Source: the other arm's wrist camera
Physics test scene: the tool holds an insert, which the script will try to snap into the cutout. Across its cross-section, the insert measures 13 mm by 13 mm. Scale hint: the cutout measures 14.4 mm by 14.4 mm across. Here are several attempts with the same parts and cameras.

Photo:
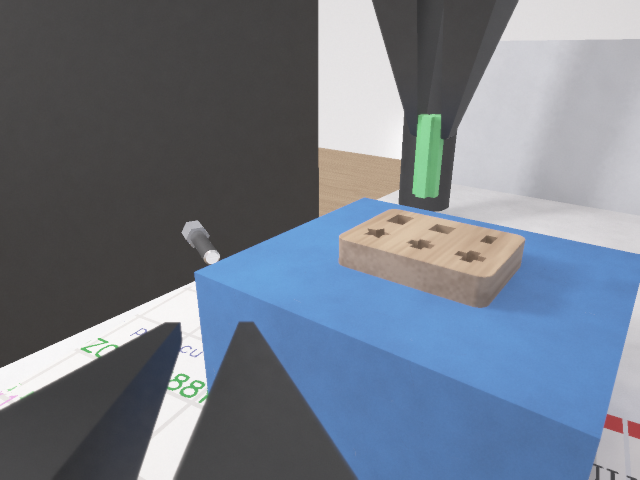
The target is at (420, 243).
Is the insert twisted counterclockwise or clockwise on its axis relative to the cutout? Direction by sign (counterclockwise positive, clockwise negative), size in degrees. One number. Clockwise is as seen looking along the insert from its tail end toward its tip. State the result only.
0
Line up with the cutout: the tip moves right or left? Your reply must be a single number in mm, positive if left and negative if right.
0.0
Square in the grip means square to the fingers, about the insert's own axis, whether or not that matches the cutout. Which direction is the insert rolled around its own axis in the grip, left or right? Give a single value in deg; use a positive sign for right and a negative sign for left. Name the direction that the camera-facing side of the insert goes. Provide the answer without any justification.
0
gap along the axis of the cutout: 29.3 mm

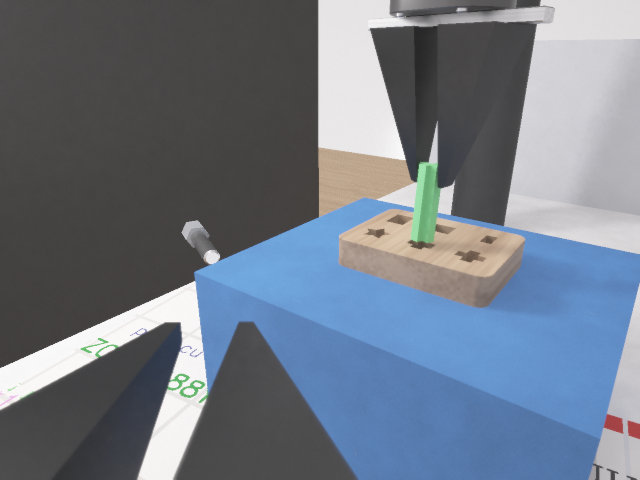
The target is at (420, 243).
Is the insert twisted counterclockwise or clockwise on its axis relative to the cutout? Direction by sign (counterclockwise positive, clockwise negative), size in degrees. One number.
-20
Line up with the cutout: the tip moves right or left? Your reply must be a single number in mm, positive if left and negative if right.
0.5
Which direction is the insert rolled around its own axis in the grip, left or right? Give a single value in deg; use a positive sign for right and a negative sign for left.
-9
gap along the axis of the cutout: 3.7 mm

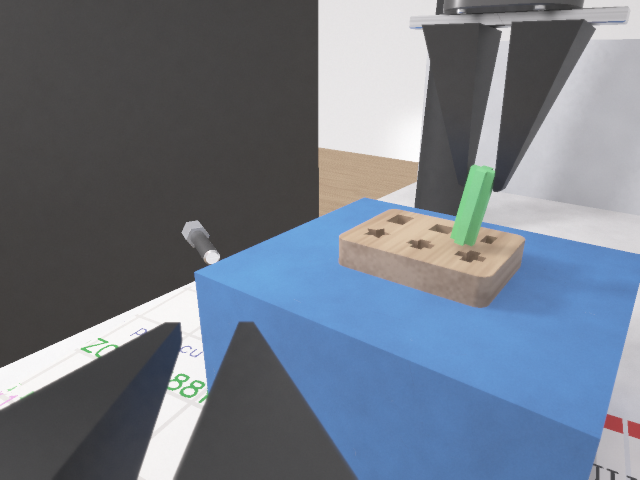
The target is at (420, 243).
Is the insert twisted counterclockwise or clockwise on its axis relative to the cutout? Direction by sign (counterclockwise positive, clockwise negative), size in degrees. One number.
1
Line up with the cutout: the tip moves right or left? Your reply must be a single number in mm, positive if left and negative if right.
22.6
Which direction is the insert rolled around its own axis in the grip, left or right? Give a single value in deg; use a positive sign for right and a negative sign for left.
0
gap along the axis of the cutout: 4.0 mm

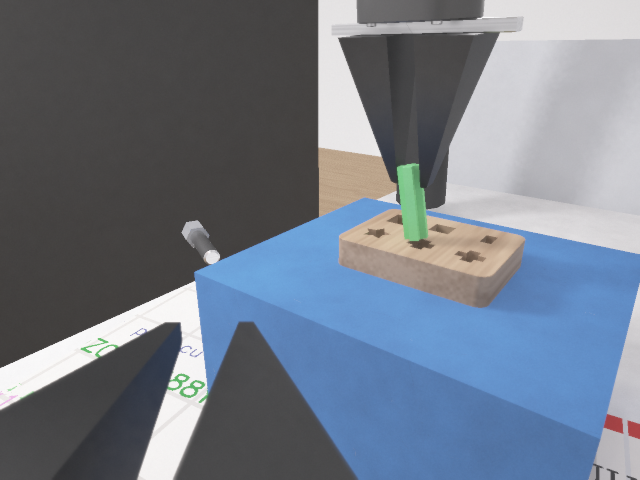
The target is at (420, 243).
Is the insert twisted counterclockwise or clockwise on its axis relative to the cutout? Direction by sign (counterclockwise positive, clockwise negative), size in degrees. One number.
15
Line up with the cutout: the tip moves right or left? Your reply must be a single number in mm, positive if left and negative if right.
-2.8
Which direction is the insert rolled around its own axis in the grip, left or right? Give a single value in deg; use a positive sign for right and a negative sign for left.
15
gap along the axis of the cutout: 1.4 mm

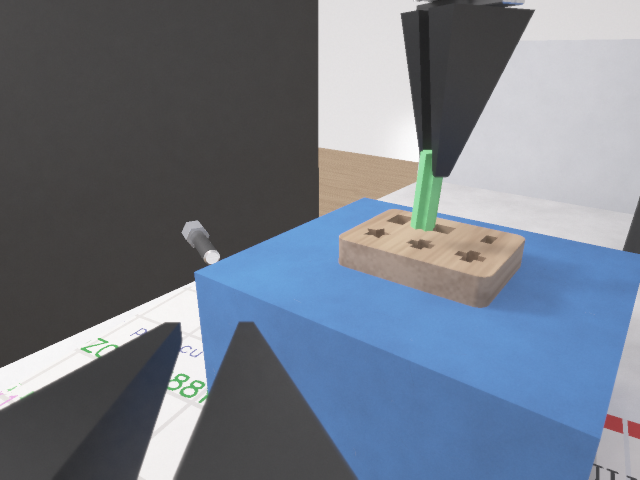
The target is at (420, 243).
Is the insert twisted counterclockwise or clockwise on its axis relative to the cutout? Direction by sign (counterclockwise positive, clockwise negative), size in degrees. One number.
-32
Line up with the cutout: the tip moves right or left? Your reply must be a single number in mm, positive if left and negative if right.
0.2
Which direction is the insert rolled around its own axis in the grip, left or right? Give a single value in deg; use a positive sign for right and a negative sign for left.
12
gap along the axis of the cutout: 10.4 mm

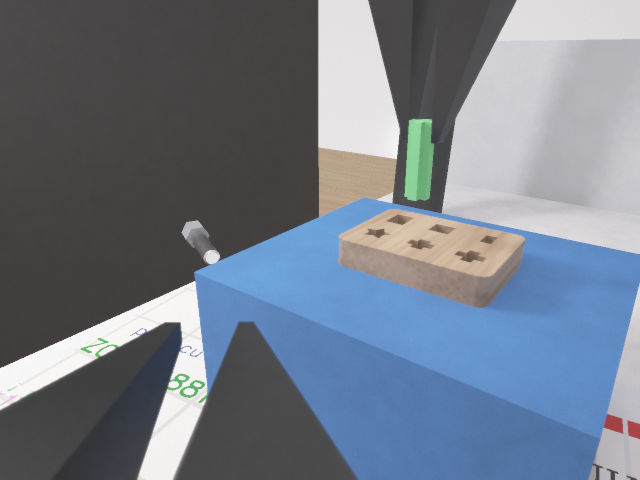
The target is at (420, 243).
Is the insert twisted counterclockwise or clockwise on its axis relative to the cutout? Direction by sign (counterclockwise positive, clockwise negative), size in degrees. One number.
0
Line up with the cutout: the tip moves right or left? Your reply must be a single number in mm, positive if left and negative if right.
-4.3
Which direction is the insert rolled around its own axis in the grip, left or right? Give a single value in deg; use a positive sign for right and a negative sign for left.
0
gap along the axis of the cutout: 26.1 mm

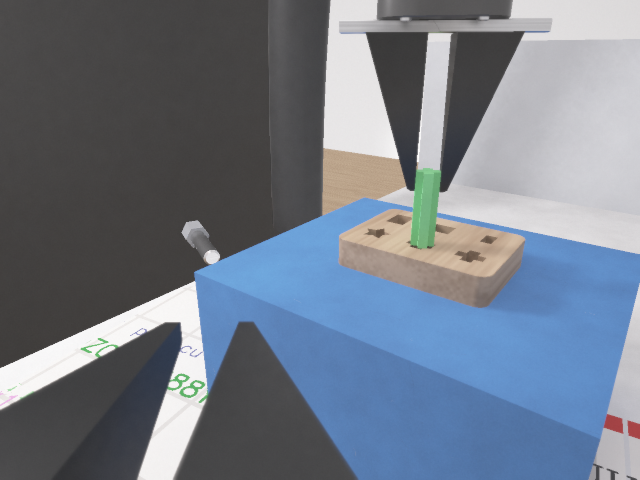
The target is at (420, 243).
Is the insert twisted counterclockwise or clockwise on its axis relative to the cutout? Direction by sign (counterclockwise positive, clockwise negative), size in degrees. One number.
27
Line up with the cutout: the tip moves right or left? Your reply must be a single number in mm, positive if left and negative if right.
0.6
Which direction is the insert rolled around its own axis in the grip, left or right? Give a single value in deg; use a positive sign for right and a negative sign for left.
0
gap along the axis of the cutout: 0.7 mm

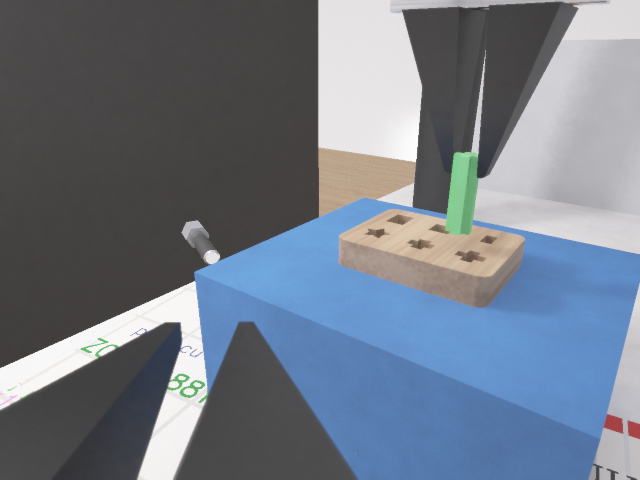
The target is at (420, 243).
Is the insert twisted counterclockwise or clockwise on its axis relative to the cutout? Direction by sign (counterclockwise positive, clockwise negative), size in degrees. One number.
6
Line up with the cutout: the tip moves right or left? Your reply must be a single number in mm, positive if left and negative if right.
19.5
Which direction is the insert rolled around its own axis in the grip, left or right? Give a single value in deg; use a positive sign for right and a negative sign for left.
6
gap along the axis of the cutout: 10.8 mm
